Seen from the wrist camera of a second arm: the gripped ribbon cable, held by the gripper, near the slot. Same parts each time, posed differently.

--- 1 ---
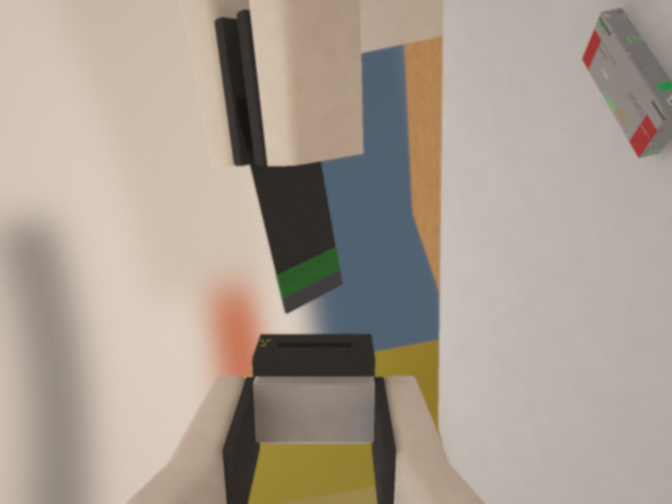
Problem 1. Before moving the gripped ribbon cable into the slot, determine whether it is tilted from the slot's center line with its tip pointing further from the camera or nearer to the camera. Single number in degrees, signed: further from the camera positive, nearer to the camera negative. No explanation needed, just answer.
10
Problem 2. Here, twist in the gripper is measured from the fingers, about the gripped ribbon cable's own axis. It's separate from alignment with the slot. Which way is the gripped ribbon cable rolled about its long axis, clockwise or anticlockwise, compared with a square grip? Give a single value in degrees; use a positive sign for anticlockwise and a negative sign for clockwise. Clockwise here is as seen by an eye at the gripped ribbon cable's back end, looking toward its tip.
-14
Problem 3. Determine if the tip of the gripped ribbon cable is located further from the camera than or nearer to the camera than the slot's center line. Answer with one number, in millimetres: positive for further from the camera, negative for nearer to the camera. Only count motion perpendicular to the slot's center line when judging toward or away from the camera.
-0.3
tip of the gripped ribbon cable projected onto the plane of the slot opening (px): [315, 344]
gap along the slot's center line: 11.8 mm

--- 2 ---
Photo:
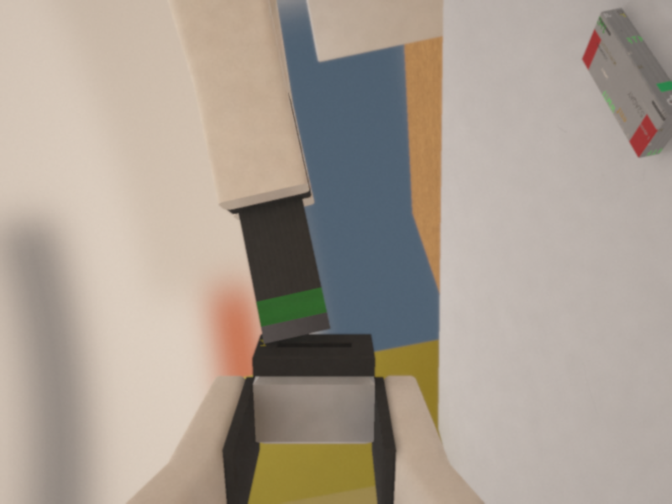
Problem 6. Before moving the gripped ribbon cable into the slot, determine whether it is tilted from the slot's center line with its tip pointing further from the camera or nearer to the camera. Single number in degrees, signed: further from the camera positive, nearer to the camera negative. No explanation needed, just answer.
-23
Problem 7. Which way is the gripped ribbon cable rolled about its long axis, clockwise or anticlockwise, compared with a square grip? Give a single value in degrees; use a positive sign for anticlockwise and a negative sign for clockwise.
0
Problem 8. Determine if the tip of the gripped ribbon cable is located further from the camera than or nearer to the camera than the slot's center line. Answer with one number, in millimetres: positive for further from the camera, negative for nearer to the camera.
0.3
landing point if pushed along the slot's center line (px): [297, 344]
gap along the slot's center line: 2.1 mm

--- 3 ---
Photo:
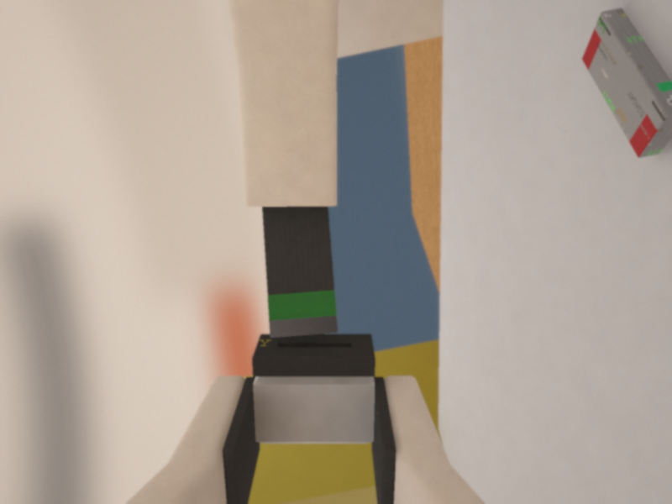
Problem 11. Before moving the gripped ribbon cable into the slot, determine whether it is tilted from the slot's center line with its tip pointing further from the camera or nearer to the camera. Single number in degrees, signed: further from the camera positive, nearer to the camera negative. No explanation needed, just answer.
-21
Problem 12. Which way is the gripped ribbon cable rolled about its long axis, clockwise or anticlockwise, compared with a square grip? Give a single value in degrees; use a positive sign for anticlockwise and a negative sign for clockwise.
-2
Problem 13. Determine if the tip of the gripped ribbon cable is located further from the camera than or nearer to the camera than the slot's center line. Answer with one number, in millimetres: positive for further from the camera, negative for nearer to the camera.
0.3
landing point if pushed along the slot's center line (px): [304, 344]
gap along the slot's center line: 2.3 mm

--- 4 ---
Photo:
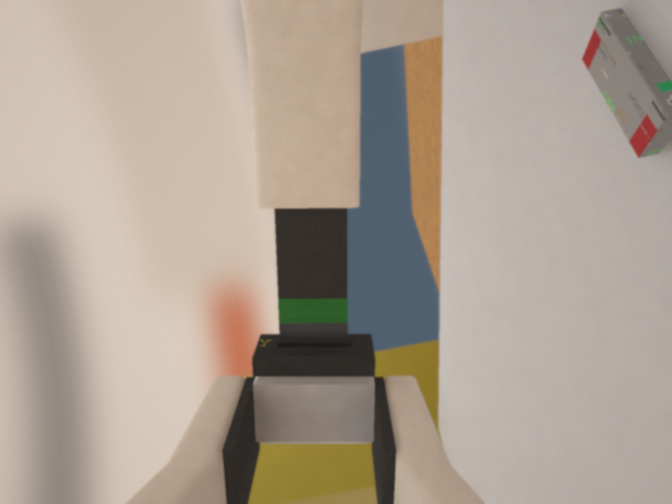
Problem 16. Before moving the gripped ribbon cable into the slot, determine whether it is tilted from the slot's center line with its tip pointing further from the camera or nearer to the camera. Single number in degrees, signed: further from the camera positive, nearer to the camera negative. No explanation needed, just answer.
0
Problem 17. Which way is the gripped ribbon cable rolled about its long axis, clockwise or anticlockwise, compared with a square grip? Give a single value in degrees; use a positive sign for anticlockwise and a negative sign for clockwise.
0
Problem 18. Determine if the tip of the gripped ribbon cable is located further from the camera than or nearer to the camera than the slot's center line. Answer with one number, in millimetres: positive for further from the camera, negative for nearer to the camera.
0.0
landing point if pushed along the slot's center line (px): [313, 344]
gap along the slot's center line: 1.6 mm

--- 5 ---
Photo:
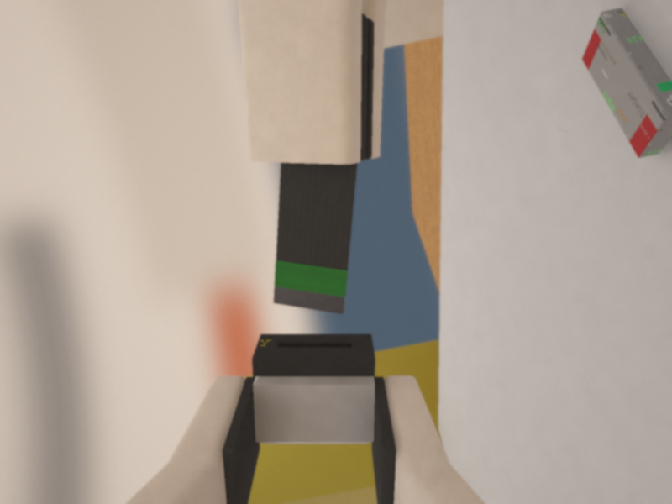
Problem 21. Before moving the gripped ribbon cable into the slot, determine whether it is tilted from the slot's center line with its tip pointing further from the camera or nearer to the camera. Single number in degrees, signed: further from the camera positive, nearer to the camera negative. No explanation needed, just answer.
0
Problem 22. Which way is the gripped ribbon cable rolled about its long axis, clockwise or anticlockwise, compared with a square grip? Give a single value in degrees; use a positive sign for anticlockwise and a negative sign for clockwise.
7
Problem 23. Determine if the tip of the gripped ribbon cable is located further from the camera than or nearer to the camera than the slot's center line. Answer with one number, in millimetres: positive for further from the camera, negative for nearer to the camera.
-4.6
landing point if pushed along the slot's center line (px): [309, 353]
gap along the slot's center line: 11.0 mm

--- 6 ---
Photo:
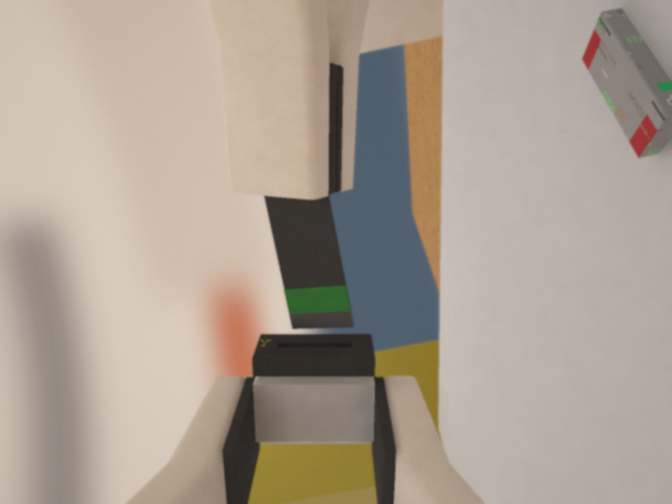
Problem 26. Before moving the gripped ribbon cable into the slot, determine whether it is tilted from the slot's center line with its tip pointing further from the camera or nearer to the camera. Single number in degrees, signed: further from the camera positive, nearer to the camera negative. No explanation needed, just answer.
-5
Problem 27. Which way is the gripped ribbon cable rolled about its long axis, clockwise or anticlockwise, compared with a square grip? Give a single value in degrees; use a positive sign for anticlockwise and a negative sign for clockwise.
0
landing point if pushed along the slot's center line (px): [322, 344]
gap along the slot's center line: 4.3 mm

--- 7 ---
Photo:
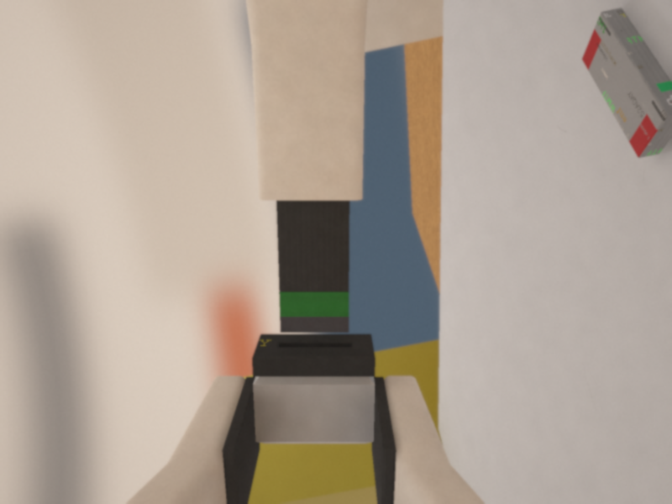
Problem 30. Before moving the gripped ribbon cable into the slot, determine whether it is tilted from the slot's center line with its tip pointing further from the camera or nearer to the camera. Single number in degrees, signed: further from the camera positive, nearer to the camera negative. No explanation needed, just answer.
0
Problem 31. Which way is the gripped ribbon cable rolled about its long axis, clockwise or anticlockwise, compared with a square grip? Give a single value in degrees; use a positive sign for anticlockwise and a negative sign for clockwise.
0
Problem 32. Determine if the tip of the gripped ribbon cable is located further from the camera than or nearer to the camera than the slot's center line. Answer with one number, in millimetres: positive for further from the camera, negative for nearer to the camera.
0.0
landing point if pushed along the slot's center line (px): [314, 344]
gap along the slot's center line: 3.3 mm
